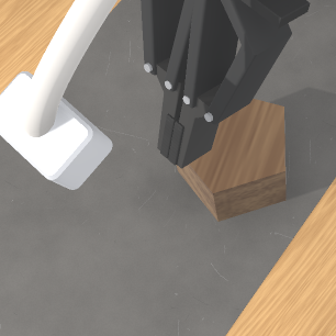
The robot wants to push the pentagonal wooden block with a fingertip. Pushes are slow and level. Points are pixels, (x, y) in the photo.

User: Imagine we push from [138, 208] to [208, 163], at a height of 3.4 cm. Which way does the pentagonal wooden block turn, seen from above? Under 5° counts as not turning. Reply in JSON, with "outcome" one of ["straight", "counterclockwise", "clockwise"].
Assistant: {"outcome": "straight"}

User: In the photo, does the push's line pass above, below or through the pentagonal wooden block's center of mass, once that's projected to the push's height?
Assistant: Through it

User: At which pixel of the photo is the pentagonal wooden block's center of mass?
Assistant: [235, 155]

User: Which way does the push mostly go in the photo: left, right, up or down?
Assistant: right
